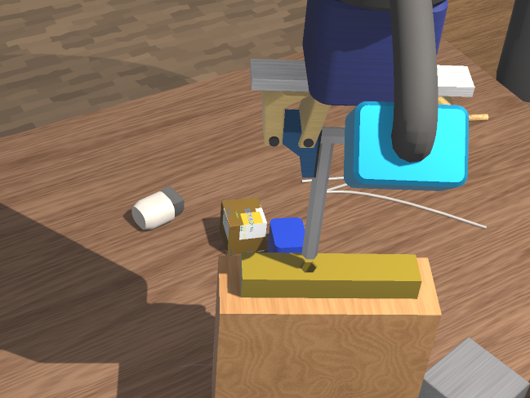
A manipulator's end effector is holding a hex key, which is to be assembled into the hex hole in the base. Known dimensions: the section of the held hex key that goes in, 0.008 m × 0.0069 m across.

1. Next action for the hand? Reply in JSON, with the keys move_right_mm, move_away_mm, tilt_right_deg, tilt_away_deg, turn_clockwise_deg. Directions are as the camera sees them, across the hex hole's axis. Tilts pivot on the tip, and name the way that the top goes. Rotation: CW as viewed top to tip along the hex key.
{"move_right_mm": 0.1, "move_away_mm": 0.0, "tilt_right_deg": 0, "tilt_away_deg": 0, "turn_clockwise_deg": 0}

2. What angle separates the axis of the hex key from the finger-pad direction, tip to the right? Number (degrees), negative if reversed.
0

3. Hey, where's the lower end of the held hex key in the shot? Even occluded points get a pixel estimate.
[309, 255]

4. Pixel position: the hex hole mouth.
[308, 266]

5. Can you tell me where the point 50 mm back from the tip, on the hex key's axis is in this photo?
[320, 179]

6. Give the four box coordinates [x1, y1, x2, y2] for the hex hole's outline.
[300, 261, 315, 271]

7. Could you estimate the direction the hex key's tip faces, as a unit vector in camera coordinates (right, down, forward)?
[-0.09, 0.74, 0.67]

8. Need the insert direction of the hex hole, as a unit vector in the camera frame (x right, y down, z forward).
[-0.09, 0.74, 0.67]

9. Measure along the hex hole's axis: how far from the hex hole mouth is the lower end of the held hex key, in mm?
8.1 mm

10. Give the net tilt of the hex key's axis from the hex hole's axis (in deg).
0°
